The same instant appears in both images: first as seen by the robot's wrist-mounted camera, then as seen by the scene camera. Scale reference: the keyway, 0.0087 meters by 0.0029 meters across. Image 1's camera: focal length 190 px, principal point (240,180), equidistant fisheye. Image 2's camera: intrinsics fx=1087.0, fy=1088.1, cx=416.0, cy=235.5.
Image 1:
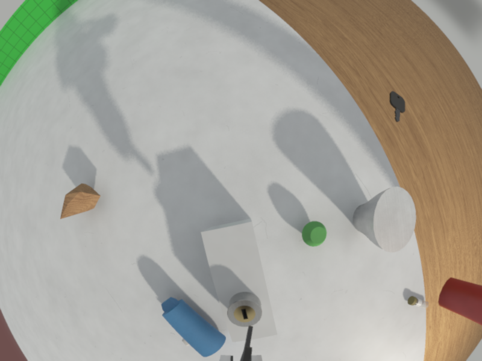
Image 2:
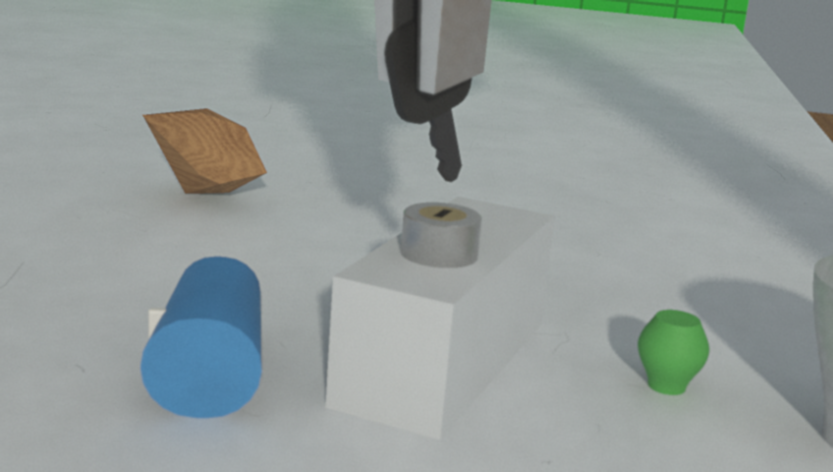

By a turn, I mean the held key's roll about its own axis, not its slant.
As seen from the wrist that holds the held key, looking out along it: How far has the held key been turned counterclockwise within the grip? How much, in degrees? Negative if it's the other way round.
-8
